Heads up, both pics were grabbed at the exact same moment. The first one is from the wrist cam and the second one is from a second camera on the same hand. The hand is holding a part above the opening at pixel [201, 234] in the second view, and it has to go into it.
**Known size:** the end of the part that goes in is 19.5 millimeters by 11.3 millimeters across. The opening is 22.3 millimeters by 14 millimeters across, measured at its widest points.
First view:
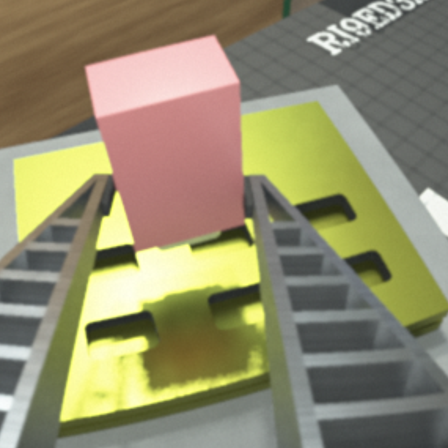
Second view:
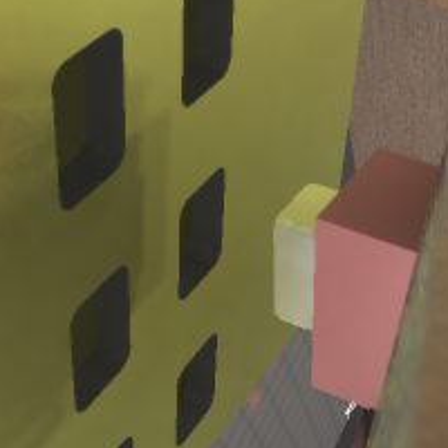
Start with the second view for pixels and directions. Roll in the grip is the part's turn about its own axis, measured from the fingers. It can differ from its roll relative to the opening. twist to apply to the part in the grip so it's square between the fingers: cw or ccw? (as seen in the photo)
cw
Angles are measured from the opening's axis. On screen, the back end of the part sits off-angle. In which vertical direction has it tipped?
Up
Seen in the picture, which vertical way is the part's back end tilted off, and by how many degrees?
Up, 2°
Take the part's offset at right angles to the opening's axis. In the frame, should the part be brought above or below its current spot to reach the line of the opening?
Below
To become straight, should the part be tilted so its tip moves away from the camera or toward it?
It should be tilted so its tip moves toward the camera.
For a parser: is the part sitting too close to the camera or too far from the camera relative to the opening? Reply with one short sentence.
It is too close to the camera.
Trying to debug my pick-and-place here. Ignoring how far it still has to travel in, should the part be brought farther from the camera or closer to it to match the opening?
Farther
